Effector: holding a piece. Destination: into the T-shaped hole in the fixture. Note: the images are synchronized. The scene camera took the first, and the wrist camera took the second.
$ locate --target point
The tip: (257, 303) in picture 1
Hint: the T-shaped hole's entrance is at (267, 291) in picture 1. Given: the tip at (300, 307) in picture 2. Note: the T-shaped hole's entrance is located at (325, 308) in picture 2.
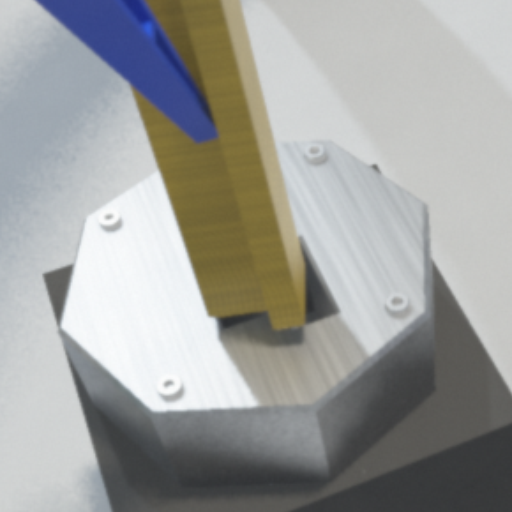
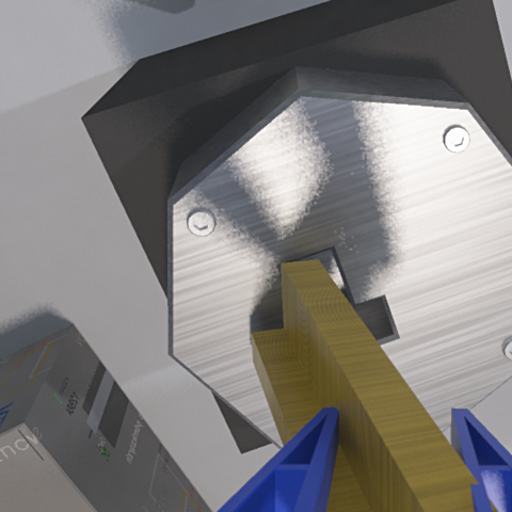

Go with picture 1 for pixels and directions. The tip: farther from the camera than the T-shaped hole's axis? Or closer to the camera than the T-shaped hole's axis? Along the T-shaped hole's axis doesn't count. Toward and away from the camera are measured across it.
closer
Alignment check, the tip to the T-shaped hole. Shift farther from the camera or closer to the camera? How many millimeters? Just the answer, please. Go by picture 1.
5 mm farther
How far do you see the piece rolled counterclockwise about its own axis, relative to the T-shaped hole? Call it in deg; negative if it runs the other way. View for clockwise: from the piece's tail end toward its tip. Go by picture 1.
-18
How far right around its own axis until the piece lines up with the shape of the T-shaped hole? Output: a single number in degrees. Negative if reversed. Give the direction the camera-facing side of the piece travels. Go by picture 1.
18
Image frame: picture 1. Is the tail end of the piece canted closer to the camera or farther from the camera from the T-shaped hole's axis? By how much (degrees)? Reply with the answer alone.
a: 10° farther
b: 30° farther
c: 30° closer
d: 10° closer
a
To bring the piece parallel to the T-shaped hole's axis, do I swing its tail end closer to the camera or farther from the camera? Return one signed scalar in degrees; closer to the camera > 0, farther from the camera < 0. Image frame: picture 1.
10
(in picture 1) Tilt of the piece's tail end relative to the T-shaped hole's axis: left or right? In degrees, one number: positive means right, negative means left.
-1
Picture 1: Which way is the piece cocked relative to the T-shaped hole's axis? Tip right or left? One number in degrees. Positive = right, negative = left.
1
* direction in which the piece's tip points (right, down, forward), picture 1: [0.10, 0.72, 0.68]
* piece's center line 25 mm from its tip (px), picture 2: (327, 354)
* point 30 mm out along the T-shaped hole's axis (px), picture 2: (335, 375)
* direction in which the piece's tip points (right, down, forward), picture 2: [-0.37, -0.31, 0.88]
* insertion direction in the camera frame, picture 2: [-0.20, -0.37, 0.91]
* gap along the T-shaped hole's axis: 3 mm
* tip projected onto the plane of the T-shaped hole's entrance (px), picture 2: (300, 302)
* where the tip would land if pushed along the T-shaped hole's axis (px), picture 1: (259, 310)
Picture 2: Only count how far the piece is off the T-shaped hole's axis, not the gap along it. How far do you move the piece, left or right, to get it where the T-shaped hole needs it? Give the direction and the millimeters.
5 mm right
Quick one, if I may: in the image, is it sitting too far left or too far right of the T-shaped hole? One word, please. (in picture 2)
left
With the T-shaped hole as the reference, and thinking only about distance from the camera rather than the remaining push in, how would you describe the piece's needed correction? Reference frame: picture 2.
Further from the camera
